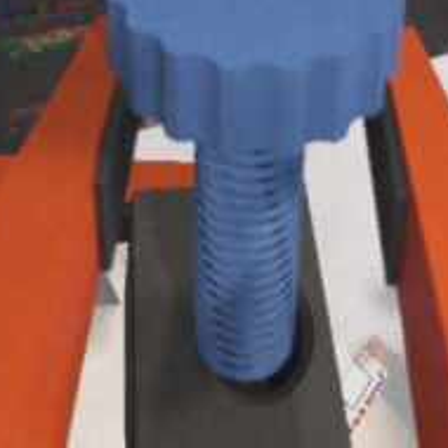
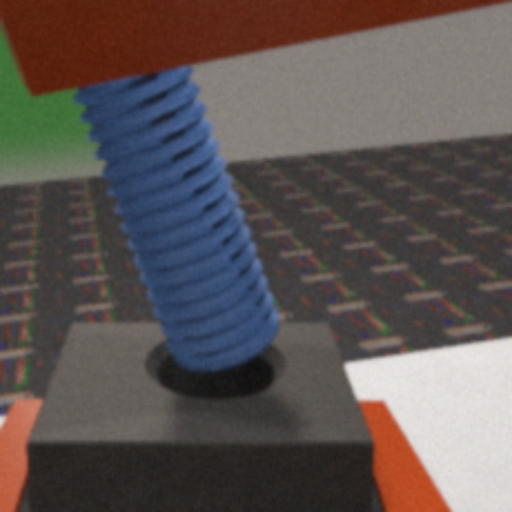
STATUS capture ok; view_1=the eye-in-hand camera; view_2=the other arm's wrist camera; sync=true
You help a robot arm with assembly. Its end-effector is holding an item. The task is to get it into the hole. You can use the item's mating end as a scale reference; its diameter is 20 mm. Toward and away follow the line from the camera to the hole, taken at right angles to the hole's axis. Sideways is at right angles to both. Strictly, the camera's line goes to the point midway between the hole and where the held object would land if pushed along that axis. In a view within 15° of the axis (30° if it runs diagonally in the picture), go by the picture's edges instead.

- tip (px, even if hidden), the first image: [244, 330]
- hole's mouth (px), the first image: [253, 327]
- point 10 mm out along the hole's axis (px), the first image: [260, 310]
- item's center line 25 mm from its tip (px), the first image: [247, 237]
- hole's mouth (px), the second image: [215, 361]
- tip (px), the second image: [226, 340]
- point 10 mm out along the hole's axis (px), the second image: [215, 308]
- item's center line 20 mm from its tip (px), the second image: [189, 237]
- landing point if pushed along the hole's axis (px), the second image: [226, 369]
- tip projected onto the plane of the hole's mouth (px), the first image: [241, 340]

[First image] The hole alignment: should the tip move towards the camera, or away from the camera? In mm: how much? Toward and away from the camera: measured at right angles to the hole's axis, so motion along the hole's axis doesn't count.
3.0 mm away

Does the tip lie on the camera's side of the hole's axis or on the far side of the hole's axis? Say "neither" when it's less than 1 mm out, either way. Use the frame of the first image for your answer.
camera's side

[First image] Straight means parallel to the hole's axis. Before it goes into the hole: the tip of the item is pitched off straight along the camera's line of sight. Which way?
Toward the lens

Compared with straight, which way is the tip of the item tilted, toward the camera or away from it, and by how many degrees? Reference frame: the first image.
Toward the camera, 14°

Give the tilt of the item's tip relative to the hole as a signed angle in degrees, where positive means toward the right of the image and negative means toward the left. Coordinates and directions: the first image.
+12°

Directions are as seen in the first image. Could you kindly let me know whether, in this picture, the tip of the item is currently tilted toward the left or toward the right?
The tip is tilted toward the right.

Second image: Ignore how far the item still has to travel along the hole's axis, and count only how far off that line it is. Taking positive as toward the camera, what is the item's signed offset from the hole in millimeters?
+2.8 mm

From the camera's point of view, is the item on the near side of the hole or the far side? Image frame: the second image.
The near side.
